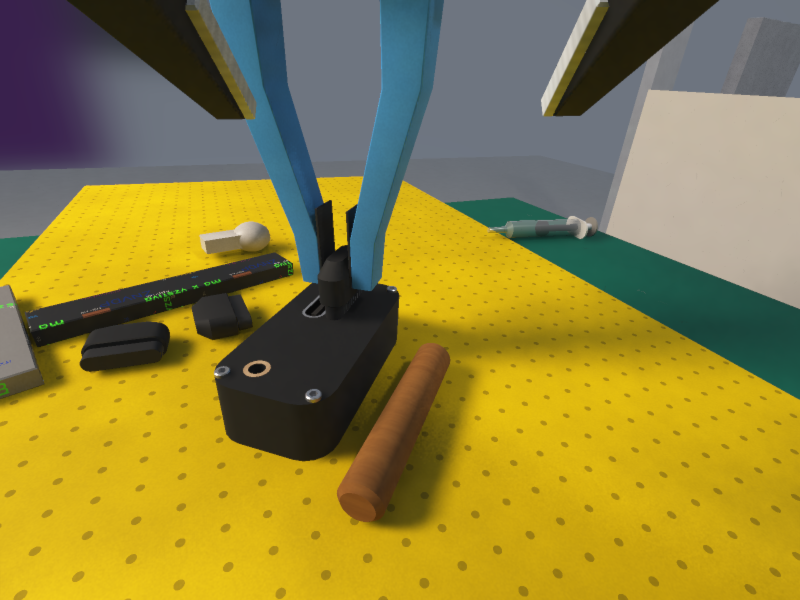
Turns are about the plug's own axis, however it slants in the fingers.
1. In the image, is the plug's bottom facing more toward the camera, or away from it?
Away
